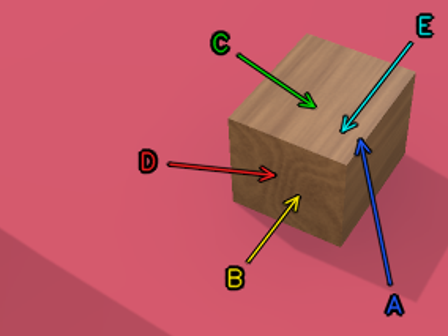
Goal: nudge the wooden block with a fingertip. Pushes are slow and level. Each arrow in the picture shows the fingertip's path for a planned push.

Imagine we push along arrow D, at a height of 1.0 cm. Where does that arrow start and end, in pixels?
From (169, 164) to (273, 175)

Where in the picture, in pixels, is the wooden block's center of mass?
(323, 137)

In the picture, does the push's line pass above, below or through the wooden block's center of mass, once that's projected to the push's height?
Below it

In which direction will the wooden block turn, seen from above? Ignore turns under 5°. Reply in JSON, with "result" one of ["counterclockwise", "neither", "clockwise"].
{"result": "counterclockwise"}
